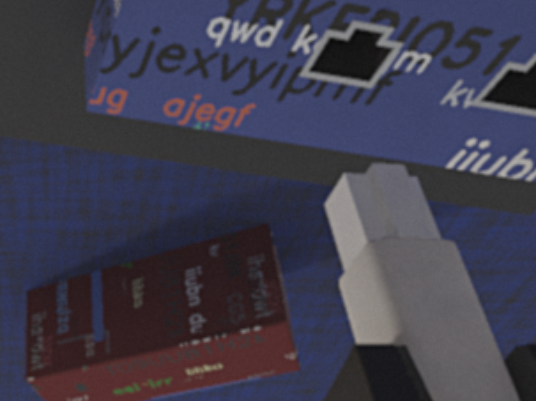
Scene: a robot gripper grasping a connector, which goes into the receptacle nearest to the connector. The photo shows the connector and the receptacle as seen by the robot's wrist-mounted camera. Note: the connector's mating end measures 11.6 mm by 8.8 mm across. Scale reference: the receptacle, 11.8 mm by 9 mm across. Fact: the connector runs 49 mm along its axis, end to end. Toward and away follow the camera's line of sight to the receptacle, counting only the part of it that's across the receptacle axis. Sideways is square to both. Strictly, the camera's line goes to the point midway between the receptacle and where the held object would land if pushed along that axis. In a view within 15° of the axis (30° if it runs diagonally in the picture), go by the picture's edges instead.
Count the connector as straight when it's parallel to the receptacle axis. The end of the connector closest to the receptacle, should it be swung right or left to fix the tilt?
It should be swung right.
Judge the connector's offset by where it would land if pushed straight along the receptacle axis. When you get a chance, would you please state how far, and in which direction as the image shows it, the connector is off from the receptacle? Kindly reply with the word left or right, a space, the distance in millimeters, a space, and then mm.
left 2.6 mm
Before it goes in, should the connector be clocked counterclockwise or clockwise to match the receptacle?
clockwise
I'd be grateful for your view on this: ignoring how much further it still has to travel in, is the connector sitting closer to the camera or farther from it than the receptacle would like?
farther
